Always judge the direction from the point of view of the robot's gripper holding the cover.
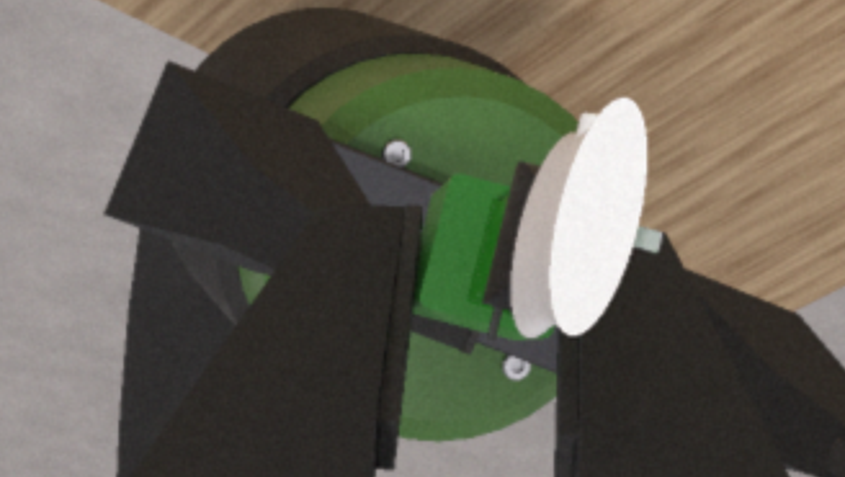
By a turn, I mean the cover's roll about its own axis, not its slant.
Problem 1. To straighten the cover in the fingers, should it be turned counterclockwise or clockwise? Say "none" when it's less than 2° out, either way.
counterclockwise
